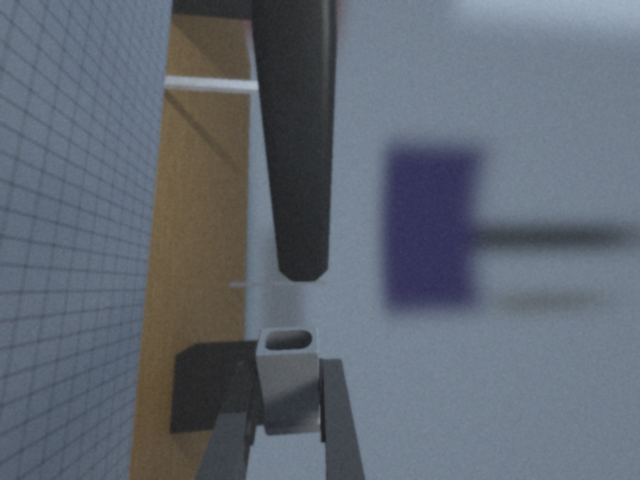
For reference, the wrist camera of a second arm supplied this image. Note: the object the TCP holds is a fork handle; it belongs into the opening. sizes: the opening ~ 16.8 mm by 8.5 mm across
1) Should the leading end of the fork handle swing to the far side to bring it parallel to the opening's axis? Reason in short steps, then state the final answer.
If it were straight, the fork handle would be seen about 56° from end-on
It's seen about 47° from end-on
Its tail end leans 56 - 47 = 9° to the near side, so its leading end points to the far side
=> No
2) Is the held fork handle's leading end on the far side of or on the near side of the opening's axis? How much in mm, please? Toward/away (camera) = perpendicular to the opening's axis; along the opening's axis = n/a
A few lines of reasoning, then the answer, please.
Leading end at (303,277), opening at (288,339)
Gap along the axis ≈ 25.6 mm
Pushed straight in, it lands at (306,340)
Its miss has a component of 2.6 px to the near side
Scale that way ≈ 2.31 px/mm
Offset = 2.6 / 2.31 = 1.1 mm
=> Near side, 1.1 mm
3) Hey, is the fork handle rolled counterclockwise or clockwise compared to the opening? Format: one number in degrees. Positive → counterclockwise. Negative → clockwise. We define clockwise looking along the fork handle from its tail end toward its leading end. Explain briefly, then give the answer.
Across its leading end, its midline runs from (289,278) to (318,277)
Matched to the opening, that would run from (289,278) to (318,277)
So it's rolled about 0°
=> 0
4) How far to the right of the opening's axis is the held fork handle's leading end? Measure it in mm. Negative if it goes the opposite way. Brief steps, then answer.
Leading end at (303,277), opening at (288,339)
Gap along the axis ≈ 25.6 mm
Pushed straight in, it lands at (306,340)
Its miss has a component of 18.9 px right
Scale that way ≈ 2.96 px/mm
Offset = 18.9 / 2.96 = 6.4 mm
=> 6.4
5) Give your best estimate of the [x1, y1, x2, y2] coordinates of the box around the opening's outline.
[263, 329, 312, 350]
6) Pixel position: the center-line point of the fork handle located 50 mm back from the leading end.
(296,73)
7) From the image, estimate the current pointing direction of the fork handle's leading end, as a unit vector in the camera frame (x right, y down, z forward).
[-0.02, 0.82, 0.58]
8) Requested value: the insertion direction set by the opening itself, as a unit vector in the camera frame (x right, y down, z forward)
[0.00, 0.89, 0.45]
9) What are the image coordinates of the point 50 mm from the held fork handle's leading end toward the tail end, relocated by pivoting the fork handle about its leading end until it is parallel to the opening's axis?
(294,76)
